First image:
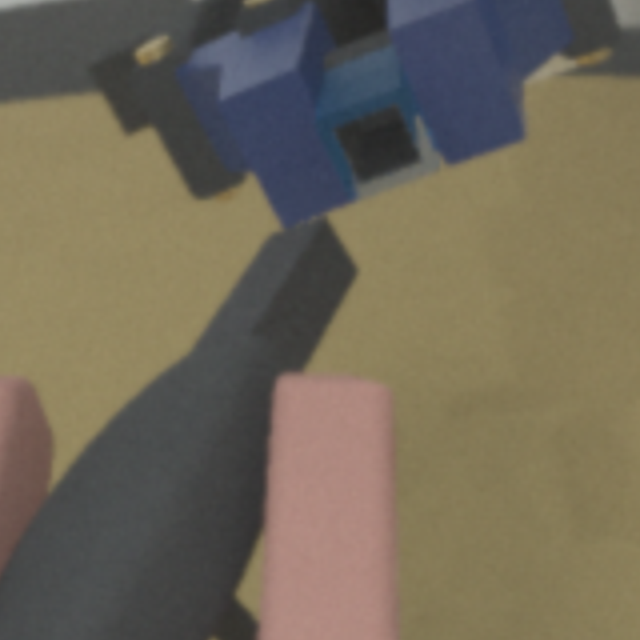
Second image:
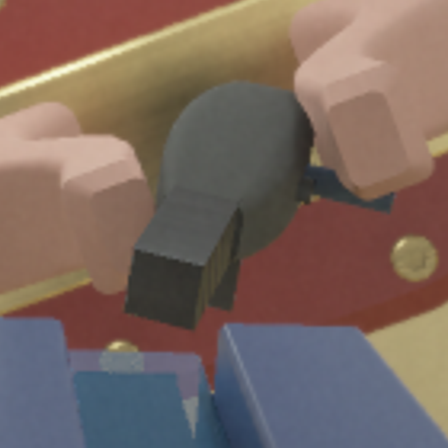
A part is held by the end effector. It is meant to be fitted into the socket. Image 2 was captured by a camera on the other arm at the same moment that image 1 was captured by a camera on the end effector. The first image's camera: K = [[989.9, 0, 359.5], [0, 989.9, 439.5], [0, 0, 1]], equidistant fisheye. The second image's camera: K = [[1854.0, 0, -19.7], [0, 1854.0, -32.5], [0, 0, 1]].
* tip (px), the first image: (315, 250)
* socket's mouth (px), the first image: (378, 145)
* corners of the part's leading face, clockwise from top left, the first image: (271, 231), (327, 214), (360, 269), (305, 284)
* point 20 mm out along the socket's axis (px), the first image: (379, 242)
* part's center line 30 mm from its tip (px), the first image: (134, 550)
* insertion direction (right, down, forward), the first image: [0.01, -0.62, 0.78]
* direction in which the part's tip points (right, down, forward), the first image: [0.32, -0.70, 0.64]
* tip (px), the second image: (163, 289)
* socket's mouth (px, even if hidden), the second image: (122, 419)
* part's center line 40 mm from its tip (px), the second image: (256, 132)
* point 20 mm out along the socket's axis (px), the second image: (90, 287)
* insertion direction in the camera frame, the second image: [0.04, 0.25, -0.97]
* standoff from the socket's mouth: 19 mm
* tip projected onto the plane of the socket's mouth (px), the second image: (203, 412)
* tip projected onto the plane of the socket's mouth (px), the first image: (325, 159)
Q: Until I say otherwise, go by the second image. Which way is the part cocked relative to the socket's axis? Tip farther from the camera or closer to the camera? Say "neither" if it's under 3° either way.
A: closer
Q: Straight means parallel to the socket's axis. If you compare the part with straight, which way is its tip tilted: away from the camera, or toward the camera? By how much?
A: Toward the camera, 7.8 degrees
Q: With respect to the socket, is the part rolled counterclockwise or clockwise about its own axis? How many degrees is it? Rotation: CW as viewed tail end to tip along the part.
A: counterclockwise, 4.9°
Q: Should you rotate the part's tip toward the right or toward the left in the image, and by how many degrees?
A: Toward the right, 18.9°
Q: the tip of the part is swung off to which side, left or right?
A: left
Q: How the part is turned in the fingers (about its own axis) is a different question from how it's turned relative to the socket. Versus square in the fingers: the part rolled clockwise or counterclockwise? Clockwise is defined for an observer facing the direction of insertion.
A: counterclockwise
